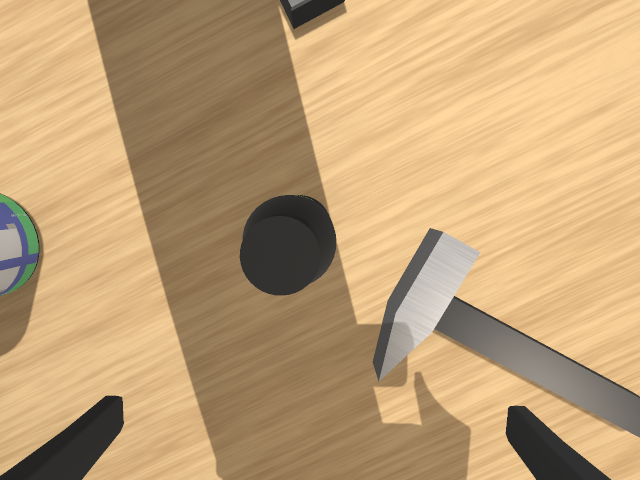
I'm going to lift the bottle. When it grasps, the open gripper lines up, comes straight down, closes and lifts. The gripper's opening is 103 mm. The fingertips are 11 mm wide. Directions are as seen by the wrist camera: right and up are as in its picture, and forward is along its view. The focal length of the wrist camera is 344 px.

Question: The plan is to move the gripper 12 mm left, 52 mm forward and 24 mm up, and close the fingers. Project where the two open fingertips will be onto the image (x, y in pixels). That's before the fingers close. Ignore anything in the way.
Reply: (164, 292) and (410, 298)

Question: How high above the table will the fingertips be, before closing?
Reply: 97 mm

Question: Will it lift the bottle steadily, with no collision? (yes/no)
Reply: no

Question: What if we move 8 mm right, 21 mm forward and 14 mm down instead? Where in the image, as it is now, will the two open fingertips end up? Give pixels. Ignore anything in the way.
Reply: (184, 421) and (495, 429)
